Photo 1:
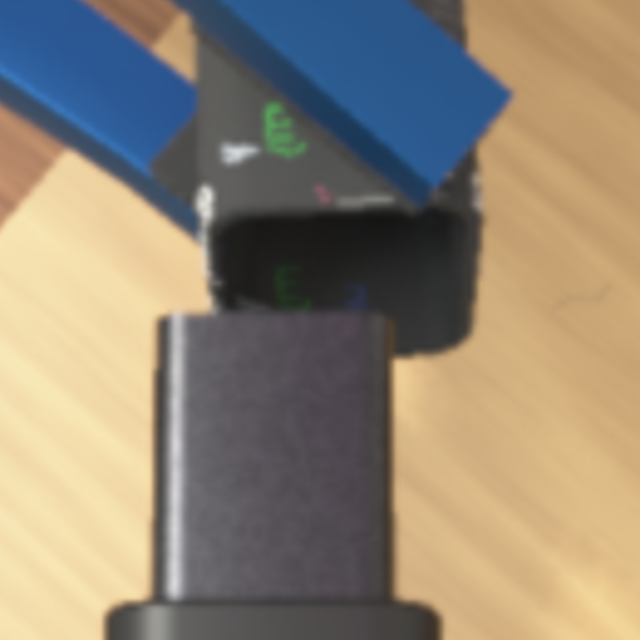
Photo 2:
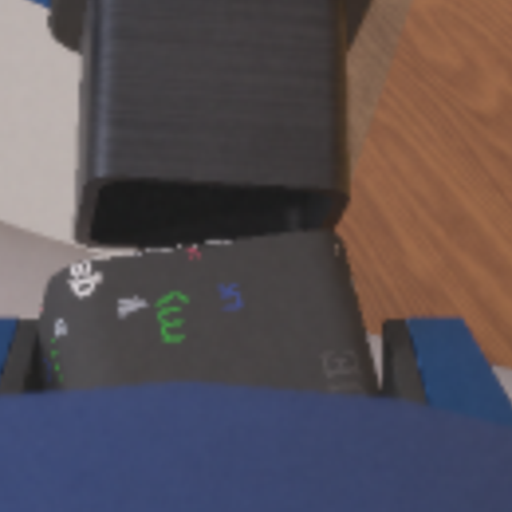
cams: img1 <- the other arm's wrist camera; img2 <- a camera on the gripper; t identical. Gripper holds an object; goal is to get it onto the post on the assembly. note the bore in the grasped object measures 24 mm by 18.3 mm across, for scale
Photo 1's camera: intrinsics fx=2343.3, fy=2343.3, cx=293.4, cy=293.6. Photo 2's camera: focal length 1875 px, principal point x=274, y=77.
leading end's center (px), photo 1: x=343, y=288
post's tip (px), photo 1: x=274, y=351
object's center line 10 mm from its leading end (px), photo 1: x=336, y=175
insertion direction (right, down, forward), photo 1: [0.00, 0.96, -0.27]
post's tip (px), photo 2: x=208, y=219
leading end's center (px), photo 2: x=186, y=288
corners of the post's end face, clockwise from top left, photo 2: x=86, y=173, x=356, y=190, x=317, y=261, x=70, y=247
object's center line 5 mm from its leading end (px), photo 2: x=197, y=340
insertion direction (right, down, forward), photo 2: [-0.01, -0.90, 0.44]
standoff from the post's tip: 5 mm
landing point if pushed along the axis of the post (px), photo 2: x=187, y=240
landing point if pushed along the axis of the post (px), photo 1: x=343, y=347
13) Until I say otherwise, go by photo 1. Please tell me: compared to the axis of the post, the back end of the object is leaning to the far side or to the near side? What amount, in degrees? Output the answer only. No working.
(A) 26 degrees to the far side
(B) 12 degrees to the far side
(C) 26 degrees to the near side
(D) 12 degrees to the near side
B
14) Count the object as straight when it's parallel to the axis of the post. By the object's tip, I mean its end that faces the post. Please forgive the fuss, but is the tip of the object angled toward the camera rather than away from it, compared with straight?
Yes
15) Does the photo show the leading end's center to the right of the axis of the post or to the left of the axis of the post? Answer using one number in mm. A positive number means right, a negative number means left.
+5
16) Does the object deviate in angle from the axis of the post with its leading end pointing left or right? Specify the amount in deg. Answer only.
right, 3 degrees
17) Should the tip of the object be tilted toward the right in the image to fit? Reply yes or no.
no
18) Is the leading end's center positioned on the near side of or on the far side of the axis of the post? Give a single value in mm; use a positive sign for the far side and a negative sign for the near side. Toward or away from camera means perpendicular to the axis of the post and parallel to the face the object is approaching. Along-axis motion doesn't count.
-1
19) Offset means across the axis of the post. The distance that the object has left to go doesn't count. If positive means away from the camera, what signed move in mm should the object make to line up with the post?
+1 mm
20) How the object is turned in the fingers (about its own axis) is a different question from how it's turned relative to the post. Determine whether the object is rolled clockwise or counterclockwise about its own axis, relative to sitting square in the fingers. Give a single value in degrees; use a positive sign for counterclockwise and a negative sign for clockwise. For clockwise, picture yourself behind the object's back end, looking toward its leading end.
-10
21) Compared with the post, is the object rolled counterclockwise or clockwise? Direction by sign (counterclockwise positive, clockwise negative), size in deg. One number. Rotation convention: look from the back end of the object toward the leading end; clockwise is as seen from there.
-1
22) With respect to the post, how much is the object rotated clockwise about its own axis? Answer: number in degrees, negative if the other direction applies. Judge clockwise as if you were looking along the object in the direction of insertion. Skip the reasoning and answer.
+1
